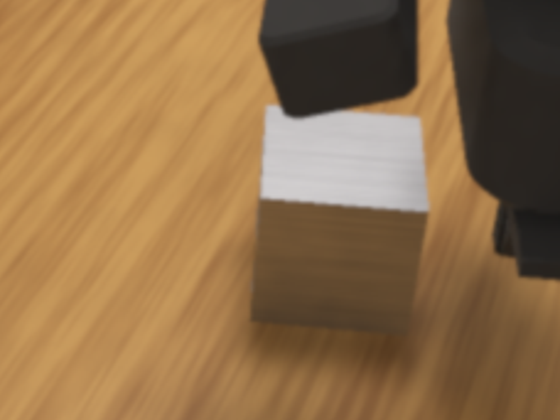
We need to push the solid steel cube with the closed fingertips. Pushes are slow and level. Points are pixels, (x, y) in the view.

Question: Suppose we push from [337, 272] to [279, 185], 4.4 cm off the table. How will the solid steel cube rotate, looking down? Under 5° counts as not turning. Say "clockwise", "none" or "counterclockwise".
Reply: clockwise
